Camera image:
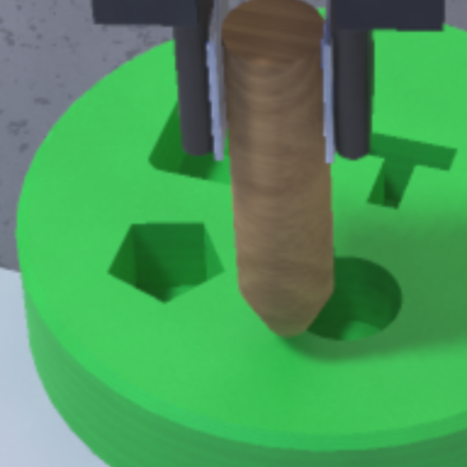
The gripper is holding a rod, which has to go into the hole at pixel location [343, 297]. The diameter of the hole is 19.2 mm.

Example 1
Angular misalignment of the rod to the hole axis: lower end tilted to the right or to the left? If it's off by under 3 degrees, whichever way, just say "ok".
ok
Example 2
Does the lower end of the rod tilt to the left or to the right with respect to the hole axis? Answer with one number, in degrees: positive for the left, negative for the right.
-1
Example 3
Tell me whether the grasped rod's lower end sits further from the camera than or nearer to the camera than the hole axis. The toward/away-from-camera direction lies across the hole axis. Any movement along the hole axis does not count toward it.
Nearer
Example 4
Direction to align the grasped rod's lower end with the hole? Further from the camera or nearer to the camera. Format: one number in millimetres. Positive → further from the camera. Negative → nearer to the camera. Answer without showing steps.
7.8
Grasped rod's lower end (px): [288, 320]
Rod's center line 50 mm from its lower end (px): [276, 96]
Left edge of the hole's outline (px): [285, 298]
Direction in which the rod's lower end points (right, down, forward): [0.11, 0.75, 0.65]
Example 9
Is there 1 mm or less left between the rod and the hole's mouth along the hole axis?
No
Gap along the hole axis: 3.0 mm
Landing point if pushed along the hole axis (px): [288, 332]
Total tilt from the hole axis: 1 degree
